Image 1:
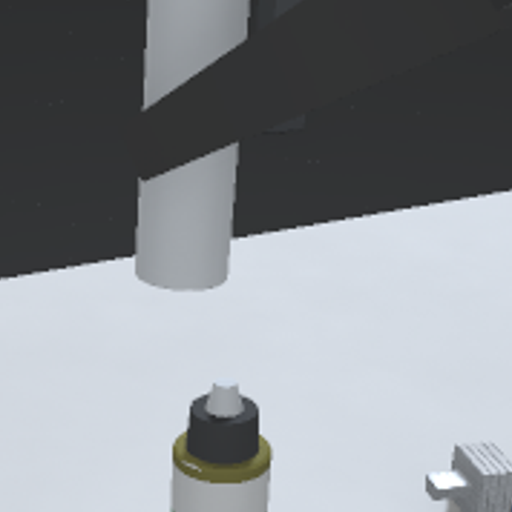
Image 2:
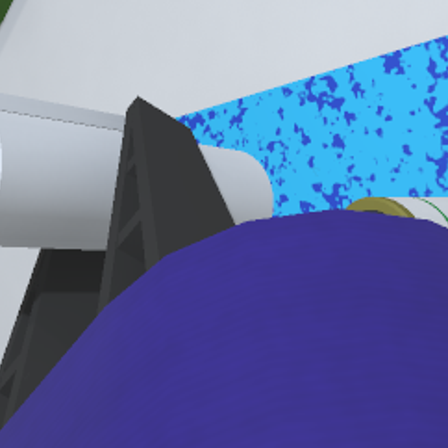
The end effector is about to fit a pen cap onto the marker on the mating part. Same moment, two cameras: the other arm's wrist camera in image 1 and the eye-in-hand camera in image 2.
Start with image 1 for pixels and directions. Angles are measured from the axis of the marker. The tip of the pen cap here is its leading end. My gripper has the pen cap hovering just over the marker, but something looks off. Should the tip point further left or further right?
Further right.

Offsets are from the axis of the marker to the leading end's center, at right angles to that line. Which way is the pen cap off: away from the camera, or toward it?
away

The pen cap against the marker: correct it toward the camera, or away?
toward the camera

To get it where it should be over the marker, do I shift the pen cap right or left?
right

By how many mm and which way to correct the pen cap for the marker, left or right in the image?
9.2 mm right

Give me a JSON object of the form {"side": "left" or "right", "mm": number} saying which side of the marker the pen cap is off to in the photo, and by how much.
{"side": "left", "mm": 9.2}

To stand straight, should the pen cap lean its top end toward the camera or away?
toward
